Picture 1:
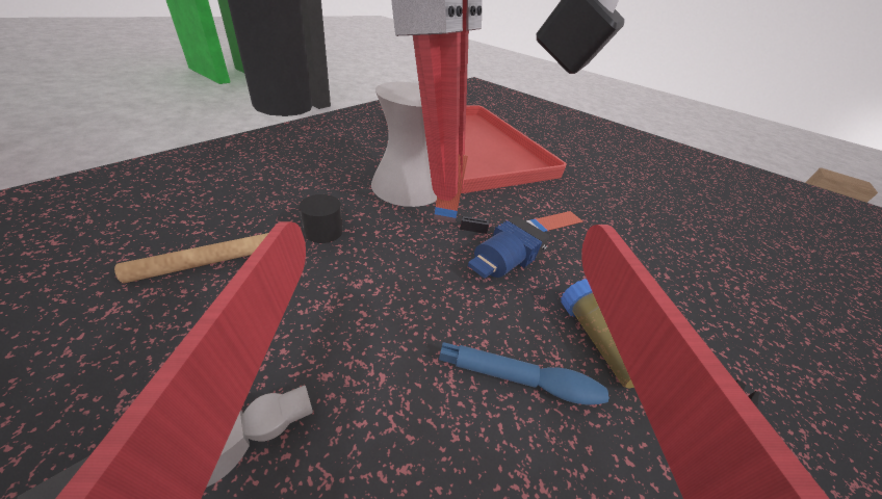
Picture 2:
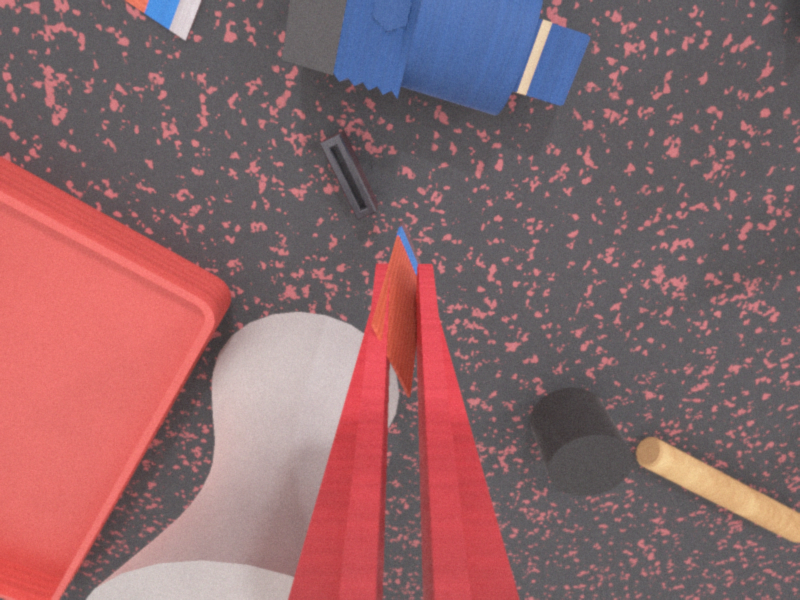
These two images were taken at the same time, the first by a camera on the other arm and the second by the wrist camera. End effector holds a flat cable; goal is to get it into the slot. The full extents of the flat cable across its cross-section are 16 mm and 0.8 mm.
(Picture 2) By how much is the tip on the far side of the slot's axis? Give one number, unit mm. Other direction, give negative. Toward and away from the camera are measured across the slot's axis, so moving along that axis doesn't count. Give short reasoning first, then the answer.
Picture 2: tip at (413, 248), slot at (348, 179)
Picture 1: tip at (444, 220), slot at (475, 220)
Let g be the gap along the axis, d the offset away from picture 2's camera, and s the offset to the right in picture 2
s ≈ 19.0 mm
In picture 2 it looks 8.0 mm out along the axis: 0.24 g + 0.91 d - 0.33 s = 8.0
In picture 1 it looks -5.6 mm out along the axis: 0.82 g + 0.25 d - 0.51 s = -5.6
Solving: g = 0.2 mm, d = 15.6 mm
Answer: 15.6

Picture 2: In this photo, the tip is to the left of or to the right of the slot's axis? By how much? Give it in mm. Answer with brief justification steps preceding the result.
Tip at (413, 248), slot at (348, 179)
Gap along the axis ≈ 0.2 mm
Pushed straight in, it lands at (413, 248)
Its miss has a component of 73.3 px to the right
Scale that way ≈ 3.86 px/mm
Offset = 73.3 / 3.86 = 19.0 mm
Answer: Right, 19.0 mm

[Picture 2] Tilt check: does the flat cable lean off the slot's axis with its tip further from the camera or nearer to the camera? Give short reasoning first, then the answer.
If it were straight, the flat cable would be seen about 20° from end-on
It's seen about 23° from end-on
Its back end leans 23 - 20 = 3° further from the camera, so its tip points nearer to the camera
Answer: Nearer

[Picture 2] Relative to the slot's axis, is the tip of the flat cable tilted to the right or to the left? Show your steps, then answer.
Tip at (413, 248)
50 mm back along its center line: (392, 359)
If it were straight, that would be at (419, 351)
The difference has a component of 24.8 px to the left
At about 5.83 px/mm, that's 24.8 / 5.83 = 4.3 mm
Its back end leans asin(4.3 / 50) = 5° that way, so its tip points to the right
Answer: Right

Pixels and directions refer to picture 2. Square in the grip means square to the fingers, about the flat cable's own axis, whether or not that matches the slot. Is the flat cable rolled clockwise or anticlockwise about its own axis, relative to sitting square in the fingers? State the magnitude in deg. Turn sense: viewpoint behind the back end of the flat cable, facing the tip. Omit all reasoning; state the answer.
Anticlockwise, 23 deg
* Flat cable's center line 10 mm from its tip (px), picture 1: (446, 208)
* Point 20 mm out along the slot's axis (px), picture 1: (481, 197)
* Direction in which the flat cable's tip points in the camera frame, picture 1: [-0.14, 0.81, 0.58]
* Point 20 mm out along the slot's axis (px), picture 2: (338, 199)
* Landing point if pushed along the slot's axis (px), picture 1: (444, 220)

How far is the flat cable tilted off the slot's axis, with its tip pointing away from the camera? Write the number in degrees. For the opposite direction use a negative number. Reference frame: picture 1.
-6

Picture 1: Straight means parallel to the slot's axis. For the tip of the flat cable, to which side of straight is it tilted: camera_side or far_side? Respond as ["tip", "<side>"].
["tip", "camera_side"]
